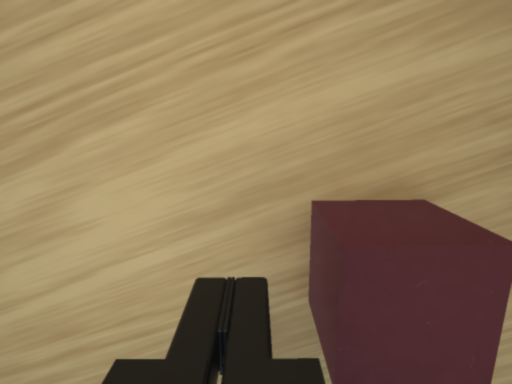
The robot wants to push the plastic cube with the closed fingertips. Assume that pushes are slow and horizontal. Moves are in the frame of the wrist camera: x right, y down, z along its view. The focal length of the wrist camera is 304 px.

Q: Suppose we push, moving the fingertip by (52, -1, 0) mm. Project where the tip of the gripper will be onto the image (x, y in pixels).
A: (369, 292)

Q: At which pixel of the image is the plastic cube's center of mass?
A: (386, 280)

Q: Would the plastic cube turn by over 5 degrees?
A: No
